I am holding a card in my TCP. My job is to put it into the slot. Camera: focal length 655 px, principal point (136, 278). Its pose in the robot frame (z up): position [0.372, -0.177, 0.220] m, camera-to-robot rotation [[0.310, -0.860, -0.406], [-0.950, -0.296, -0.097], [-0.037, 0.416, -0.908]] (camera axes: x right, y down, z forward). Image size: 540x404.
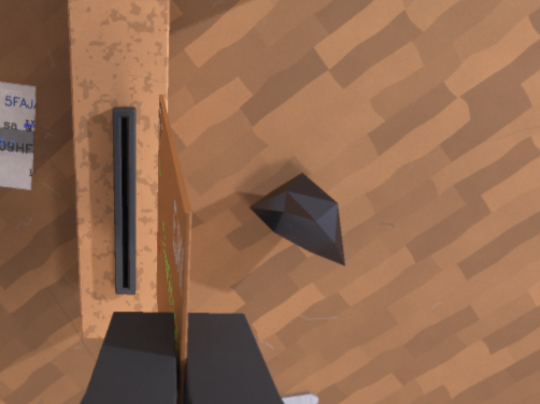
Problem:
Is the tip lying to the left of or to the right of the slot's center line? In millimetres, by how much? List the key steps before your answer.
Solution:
Tip at (159, 199), slot at (124, 208)
Gap along the axis ≈ 27.8 mm
Pushed straight in, it lands at (159, 171)
Its miss has a component of 31.4 px to the right
Scale that way ≈ 3.29 px/mm
Offset = 31.4 / 3.29 = 9.5 mm
Final answer: right, 9.5 mm

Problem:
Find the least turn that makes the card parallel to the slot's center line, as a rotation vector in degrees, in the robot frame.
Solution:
[-3, 0, 0]

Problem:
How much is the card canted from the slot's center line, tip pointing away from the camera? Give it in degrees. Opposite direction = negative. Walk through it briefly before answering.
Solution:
Tip at (159, 199)
50 mm back along its center line: (169, 282)
If it were straight, that would be at (158, 279)
The difference has a component of 1.5 px further from the camera
At about 4.72 px/mm, that's 1.5 / 4.72 = 0.3 mm
Its rear end leans asin(0.3 / 50) = 0° that way
Final answer: 0

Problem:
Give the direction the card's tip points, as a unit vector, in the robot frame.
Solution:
[0.00, 0.04, -1.00]

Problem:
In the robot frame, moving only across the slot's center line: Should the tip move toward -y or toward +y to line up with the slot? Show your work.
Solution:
Move to the right ≈ -9.5 mm, along [0.22, -0.98, 0.00]
Move further from the camera ≈ 12.6 mm, along [-0.98, -0.22, 0.00]
y: -9.5 × -0.98 + 12.6 × -0.22 = 6.5 mm
Final answer: +y

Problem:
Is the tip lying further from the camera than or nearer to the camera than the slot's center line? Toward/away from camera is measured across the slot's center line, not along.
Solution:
nearer

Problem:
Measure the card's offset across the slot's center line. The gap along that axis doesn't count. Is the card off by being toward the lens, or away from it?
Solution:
Toward the lens, 12.6 mm.

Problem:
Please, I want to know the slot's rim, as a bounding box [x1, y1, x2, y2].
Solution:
[120, 119, 128, 287]

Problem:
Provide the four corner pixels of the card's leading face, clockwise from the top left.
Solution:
(159, 100), (162, 100), (159, 287), (156, 287)

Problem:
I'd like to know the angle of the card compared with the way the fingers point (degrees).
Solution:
3°

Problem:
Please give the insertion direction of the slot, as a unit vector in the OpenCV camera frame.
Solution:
[0.04, -0.42, 0.91]

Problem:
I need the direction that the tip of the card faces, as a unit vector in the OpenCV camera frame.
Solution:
[-0.01, -0.43, 0.90]

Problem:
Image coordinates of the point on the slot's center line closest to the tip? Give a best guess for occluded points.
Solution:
(119, 241)
